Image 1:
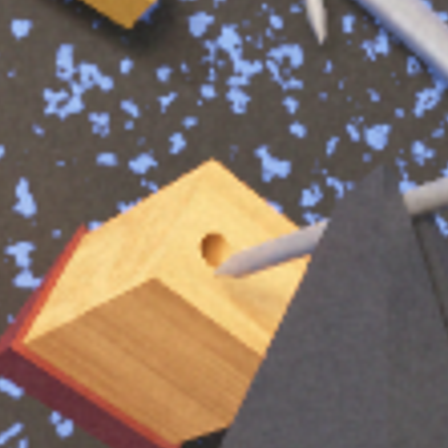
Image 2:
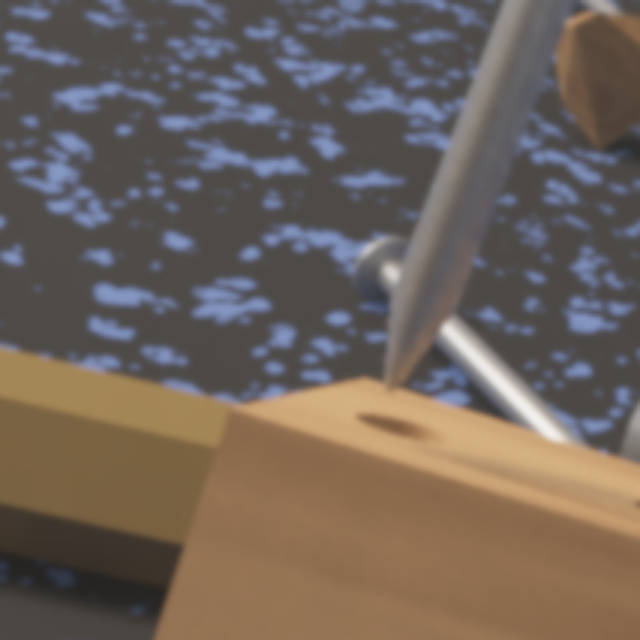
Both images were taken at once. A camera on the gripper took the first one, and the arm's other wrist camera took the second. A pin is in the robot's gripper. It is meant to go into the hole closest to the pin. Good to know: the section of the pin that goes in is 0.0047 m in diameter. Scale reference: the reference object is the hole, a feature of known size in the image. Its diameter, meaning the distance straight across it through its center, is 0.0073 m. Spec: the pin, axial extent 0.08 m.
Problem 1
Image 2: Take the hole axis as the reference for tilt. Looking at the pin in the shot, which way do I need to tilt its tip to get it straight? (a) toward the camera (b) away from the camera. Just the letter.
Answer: a

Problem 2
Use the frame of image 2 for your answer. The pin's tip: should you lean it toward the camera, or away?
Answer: toward

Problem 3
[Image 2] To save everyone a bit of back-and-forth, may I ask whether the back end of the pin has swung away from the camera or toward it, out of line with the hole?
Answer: Toward

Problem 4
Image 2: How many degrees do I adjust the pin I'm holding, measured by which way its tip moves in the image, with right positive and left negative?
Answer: 3°

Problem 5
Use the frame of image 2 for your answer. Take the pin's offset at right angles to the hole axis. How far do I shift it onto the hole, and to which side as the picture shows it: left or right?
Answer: 1.8 mm to the right

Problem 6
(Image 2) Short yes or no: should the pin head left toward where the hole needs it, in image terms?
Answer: No

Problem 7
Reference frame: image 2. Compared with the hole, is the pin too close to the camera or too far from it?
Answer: Too close

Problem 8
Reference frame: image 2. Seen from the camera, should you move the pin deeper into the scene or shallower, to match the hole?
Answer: Deeper
